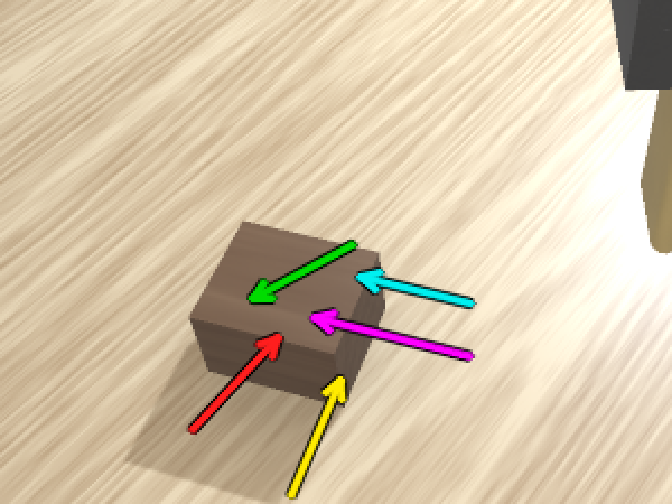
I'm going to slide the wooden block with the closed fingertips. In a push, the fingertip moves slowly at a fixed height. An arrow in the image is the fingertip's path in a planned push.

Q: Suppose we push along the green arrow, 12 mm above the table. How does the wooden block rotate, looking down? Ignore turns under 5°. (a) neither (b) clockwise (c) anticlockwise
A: c
